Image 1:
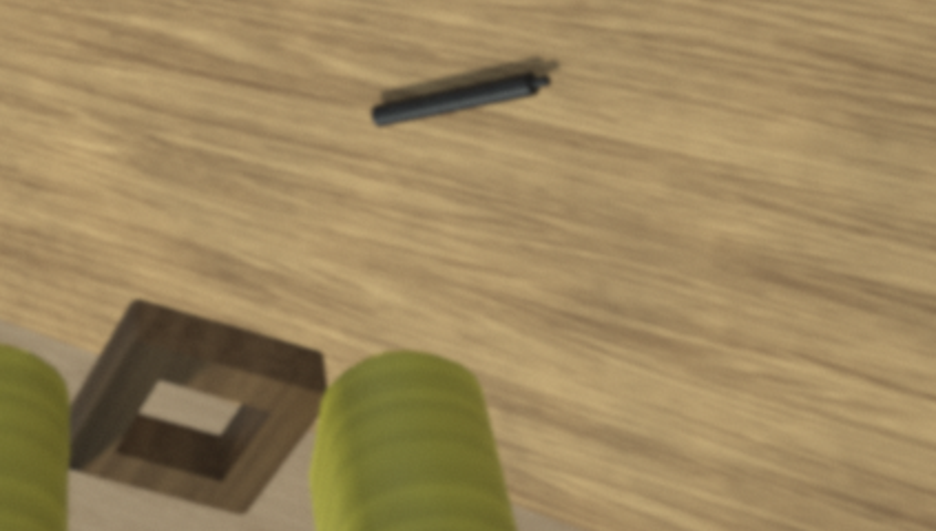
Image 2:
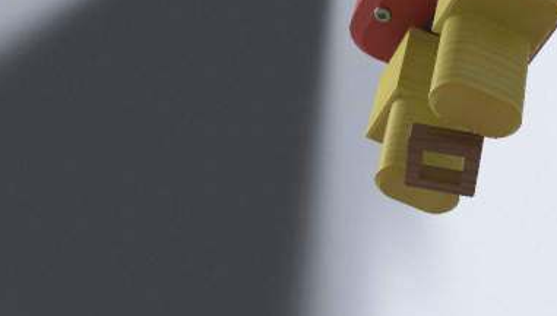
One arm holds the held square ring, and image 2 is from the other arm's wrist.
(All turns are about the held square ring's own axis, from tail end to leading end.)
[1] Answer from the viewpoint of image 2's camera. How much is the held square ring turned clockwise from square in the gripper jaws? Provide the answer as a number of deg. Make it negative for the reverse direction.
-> -19.9
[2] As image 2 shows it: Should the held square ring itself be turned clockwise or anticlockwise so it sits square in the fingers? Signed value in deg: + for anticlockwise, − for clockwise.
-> -19.9
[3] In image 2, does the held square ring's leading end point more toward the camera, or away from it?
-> Toward
